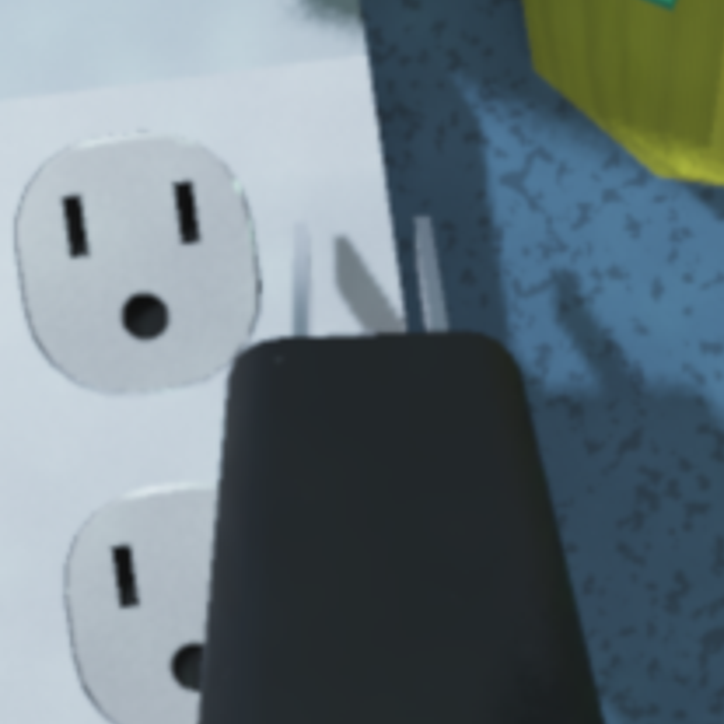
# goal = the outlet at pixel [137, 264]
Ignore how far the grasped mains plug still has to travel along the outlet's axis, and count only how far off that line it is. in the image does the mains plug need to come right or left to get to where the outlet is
left
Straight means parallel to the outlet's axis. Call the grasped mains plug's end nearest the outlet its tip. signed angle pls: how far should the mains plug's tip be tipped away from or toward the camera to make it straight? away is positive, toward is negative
+2°
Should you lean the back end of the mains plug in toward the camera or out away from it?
toward
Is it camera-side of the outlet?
Yes.
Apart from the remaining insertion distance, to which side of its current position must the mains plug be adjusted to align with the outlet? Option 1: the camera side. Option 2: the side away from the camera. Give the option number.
2
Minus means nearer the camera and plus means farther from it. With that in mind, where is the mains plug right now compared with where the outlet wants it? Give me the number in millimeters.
-3.8 mm
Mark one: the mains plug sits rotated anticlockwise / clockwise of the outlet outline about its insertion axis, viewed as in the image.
clockwise
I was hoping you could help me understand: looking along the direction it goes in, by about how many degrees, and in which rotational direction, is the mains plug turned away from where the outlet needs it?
4° clockwise
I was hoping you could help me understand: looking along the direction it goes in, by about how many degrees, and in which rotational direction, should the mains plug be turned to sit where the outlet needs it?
4° counterclockwise
